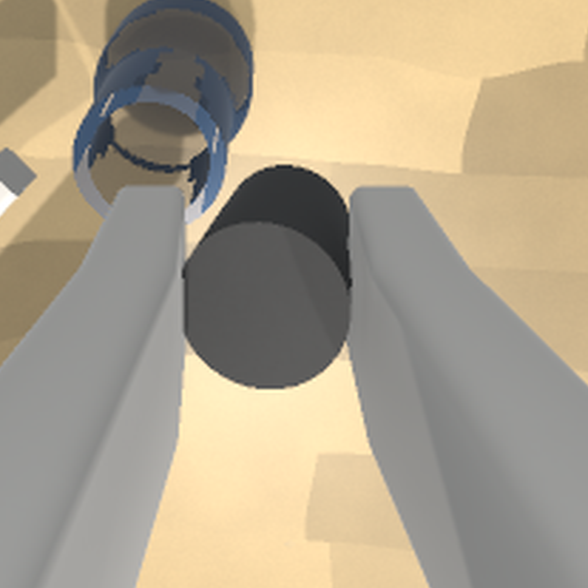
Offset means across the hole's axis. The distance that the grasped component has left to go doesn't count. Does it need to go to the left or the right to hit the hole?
left

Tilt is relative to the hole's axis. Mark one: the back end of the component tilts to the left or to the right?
left

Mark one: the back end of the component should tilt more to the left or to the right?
right
